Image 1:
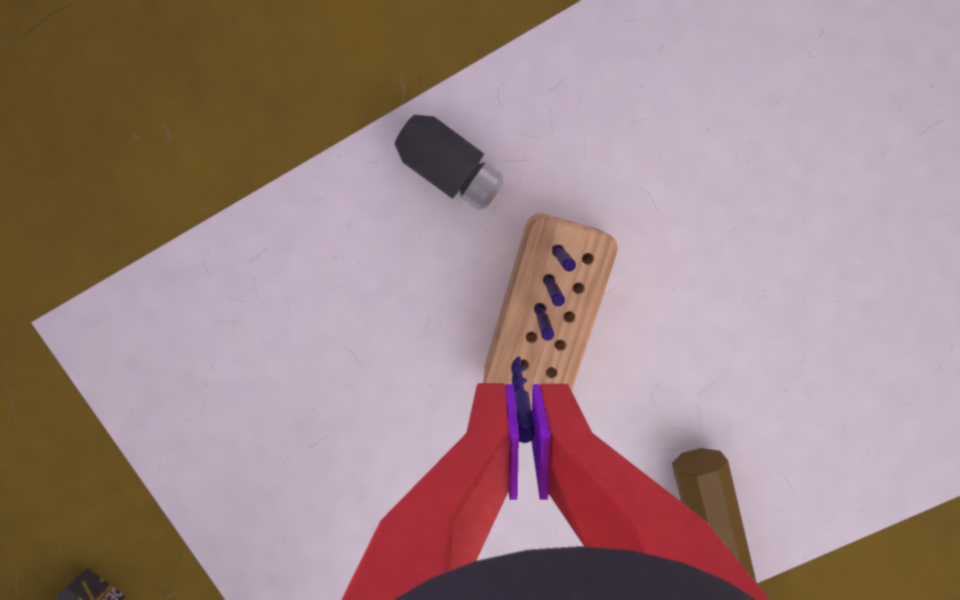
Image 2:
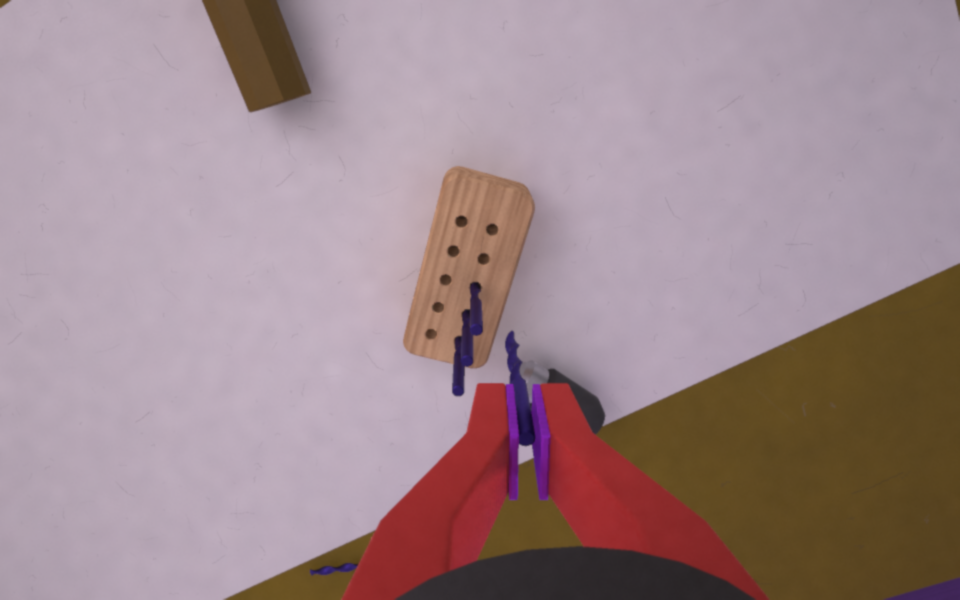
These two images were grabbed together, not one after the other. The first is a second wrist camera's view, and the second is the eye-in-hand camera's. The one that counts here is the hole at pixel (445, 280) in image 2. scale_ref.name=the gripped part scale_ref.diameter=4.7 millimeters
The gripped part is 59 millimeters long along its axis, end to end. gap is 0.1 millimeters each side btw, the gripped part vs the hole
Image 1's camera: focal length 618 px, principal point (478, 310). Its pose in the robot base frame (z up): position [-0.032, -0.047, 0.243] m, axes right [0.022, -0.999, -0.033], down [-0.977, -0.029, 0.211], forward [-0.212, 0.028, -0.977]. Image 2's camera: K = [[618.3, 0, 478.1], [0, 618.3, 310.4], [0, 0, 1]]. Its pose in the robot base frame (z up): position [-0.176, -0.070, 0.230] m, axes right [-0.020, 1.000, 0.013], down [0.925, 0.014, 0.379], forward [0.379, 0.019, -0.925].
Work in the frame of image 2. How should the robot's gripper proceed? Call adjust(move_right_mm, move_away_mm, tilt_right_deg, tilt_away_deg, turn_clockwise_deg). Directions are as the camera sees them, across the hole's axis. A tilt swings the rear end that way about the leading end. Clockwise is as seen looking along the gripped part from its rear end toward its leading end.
adjust(-23.6, 1.6, 0, 0, 0)

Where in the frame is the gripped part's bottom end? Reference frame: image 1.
(517, 362)

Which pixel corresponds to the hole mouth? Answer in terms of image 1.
(569, 317)

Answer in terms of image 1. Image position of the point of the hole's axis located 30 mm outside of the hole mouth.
(577, 334)

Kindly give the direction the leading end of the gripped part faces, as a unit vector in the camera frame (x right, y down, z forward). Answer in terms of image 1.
[0.03, -0.21, 0.98]

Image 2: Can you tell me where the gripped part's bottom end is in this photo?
(511, 336)

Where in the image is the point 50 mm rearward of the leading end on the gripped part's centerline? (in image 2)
(523, 419)

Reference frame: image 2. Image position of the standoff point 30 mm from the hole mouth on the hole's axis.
(442, 306)

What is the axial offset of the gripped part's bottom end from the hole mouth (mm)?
61.2 mm

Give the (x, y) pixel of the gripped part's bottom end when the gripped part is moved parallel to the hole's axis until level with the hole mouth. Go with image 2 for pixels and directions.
(502, 275)

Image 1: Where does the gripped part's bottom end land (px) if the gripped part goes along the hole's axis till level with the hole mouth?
(513, 320)

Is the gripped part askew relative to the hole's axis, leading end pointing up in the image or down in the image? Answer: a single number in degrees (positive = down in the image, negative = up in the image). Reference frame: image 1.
0
